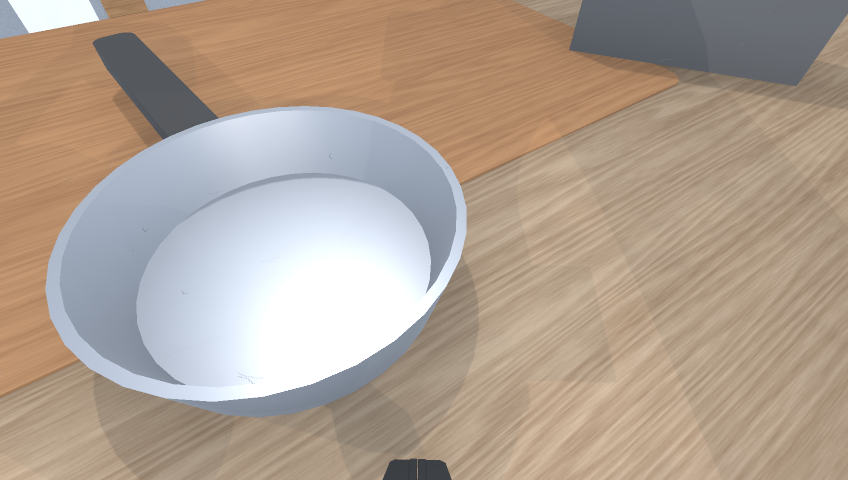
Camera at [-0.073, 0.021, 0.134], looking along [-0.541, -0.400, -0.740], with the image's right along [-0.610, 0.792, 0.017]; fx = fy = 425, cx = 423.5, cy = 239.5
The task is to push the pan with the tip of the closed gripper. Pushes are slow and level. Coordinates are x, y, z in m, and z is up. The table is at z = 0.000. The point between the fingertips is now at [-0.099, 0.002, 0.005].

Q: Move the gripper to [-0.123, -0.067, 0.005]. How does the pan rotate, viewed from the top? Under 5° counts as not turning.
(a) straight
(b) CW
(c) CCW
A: a

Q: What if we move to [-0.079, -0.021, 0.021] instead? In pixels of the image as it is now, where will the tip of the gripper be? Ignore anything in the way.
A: [291, 458]
